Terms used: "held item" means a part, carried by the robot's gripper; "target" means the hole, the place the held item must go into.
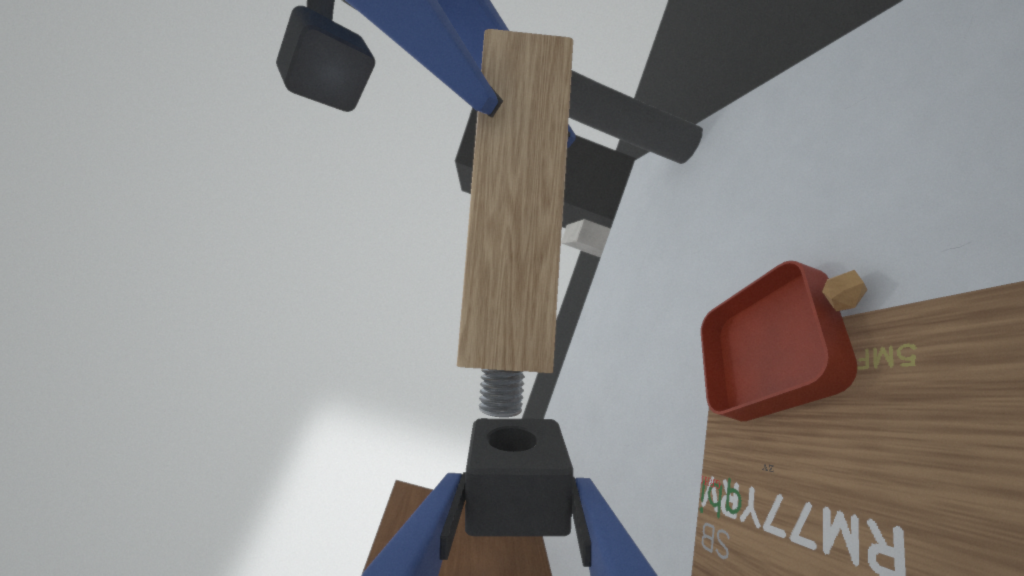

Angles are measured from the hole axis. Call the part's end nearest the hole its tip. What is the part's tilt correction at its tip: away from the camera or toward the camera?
The tip needs 5° away from the camera.
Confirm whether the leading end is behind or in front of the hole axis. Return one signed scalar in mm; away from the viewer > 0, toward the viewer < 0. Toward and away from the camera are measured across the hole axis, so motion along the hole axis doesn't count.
2.4
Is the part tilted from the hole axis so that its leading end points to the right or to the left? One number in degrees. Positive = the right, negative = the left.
-3
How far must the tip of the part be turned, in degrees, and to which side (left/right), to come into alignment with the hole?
3 degrees, right
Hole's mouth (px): (512,437)
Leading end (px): (500,410)
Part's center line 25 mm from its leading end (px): (505,340)
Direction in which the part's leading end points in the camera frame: [-0.07, 1.00, 0.01]
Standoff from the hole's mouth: 9.0 mm
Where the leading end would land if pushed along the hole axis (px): (499,434)
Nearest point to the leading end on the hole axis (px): (513,413)
